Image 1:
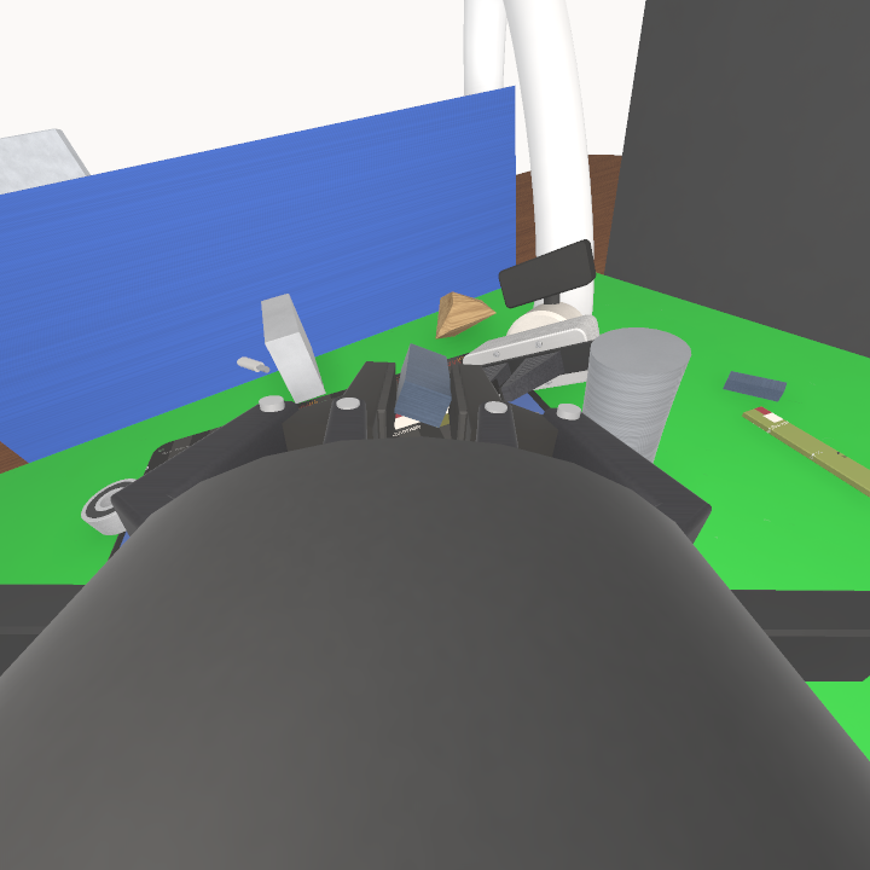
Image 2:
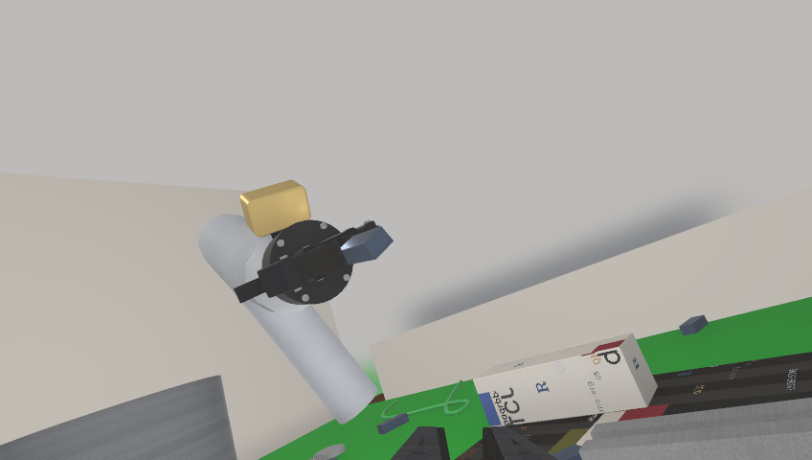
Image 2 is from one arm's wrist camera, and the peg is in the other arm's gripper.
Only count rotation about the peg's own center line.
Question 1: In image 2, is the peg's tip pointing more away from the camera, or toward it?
toward
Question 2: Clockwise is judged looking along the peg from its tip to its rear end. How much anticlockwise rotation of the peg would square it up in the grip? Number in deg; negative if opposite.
-18.8
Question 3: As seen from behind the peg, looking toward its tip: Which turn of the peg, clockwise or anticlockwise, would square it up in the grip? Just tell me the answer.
anticlockwise
